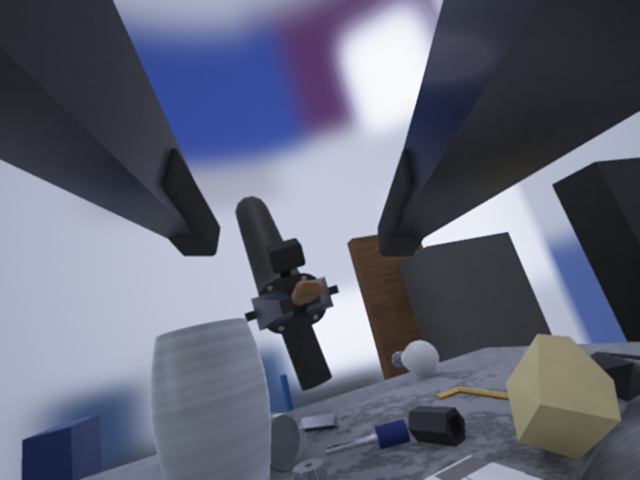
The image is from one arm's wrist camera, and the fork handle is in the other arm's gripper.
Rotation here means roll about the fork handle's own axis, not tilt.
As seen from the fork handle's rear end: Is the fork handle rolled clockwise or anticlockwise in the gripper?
Anticlockwise
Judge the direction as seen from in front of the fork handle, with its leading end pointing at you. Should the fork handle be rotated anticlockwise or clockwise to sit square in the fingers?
Anticlockwise
